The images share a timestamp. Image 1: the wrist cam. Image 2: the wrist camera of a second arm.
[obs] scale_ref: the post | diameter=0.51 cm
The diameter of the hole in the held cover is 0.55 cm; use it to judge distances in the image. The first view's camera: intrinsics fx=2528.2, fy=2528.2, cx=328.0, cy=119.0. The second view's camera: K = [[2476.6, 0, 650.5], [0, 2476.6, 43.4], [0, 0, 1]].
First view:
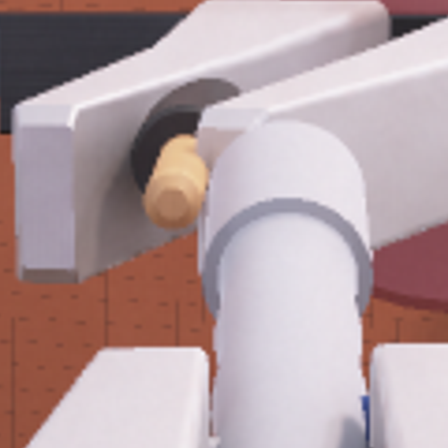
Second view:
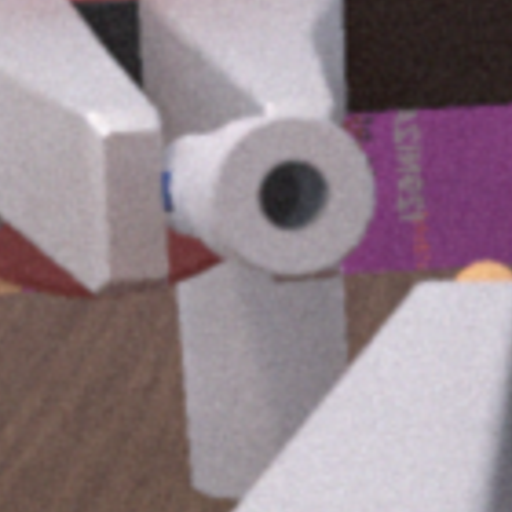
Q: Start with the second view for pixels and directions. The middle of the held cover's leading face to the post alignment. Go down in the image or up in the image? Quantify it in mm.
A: 3.3 mm down
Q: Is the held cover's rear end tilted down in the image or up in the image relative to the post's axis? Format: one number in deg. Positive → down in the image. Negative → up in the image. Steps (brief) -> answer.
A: Leading end at (294, 195)
50 mm back along its center line: (214, 187)
If it were straight, that would be at (210, 79)
The difference has a component of 105.6 px down in the image
At about 10.37 px/mm, that's 105.6 / 10.37 = 10.2 mm
Its rear end leans asin(10.2 / 50) = 12° that way, so its leading end points up in the image
Final answer: 12
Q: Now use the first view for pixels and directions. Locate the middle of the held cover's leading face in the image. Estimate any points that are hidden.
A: (286, 194)
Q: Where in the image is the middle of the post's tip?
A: (172, 203)
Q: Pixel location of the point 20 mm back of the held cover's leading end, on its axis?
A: (287, 287)
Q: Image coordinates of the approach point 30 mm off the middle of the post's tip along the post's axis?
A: (154, 259)
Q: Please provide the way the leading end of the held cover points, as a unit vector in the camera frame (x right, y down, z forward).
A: [-0.02, -0.31, 0.95]
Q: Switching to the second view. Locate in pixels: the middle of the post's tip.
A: (481, 293)
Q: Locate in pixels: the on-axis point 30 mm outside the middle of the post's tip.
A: (396, 198)
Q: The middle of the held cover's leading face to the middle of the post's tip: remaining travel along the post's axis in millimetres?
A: 19.3 mm
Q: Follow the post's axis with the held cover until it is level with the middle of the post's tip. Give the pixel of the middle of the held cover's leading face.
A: (338, 258)
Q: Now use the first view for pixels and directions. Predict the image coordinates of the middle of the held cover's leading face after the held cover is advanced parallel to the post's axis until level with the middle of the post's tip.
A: (285, 163)
